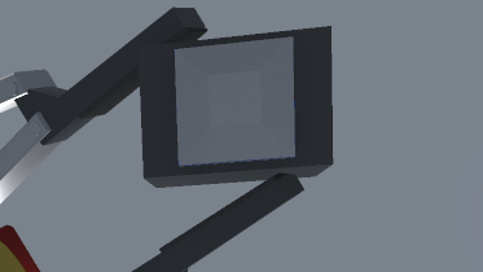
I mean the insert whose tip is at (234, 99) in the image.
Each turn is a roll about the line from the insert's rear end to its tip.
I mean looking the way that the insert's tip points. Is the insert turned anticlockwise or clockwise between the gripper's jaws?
Anticlockwise
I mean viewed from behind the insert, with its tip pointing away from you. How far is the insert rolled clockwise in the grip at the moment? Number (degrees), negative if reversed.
-29
